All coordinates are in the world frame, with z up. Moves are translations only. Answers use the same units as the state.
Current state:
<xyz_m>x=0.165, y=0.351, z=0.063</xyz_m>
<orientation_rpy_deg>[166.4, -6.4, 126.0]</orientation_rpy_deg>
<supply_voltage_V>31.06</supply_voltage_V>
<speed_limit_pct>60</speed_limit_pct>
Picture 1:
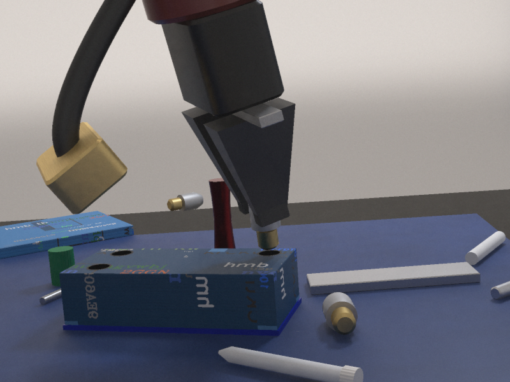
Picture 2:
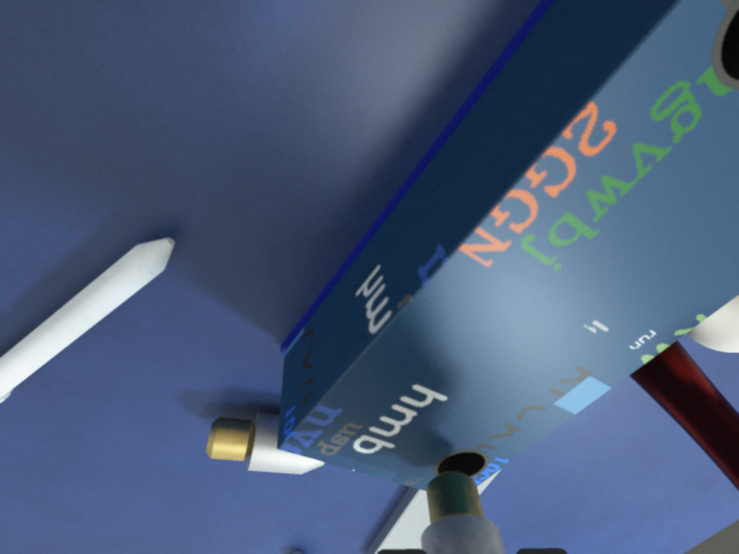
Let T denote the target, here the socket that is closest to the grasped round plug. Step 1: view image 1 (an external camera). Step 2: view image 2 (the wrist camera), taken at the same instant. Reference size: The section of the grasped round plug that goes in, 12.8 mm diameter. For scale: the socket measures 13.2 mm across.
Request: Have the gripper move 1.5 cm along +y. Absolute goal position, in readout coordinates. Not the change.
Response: x=0.165, y=0.366, z=0.063
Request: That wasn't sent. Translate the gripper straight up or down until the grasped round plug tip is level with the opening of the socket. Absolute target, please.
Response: x=0.165, y=0.351, z=0.058
